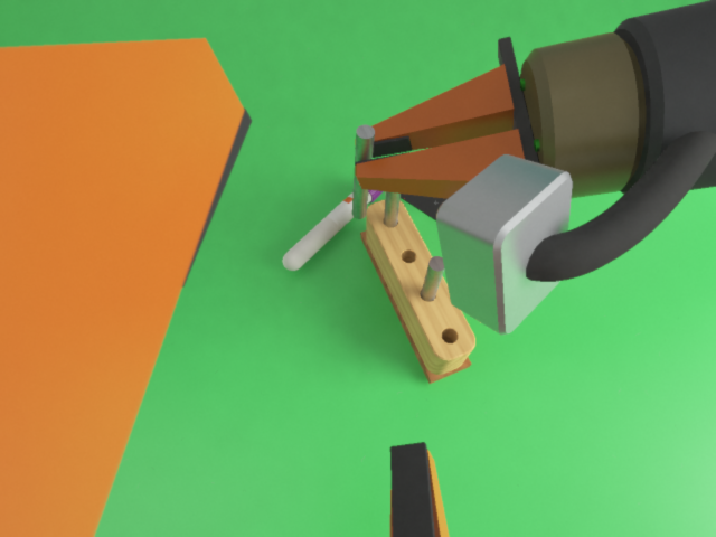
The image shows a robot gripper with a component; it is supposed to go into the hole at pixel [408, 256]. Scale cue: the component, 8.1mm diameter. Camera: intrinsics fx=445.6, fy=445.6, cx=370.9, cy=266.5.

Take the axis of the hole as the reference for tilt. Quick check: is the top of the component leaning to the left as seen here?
No.
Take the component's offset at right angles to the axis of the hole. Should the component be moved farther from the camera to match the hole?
No
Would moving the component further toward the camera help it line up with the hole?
Yes
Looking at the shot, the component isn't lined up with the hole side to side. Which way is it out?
Left
